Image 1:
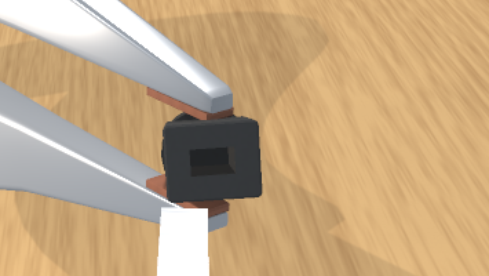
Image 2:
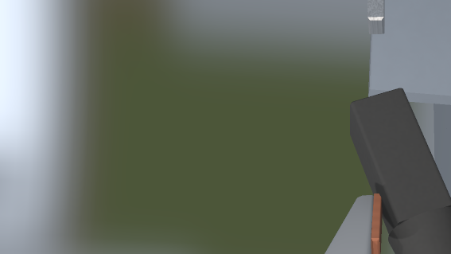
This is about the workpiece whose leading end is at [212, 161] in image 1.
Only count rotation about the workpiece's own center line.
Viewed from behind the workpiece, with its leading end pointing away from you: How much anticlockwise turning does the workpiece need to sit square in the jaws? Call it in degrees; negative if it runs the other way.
5
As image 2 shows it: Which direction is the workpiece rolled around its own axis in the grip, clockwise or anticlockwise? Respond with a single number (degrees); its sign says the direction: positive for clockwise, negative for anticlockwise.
5
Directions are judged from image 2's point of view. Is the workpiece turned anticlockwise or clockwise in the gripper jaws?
Clockwise
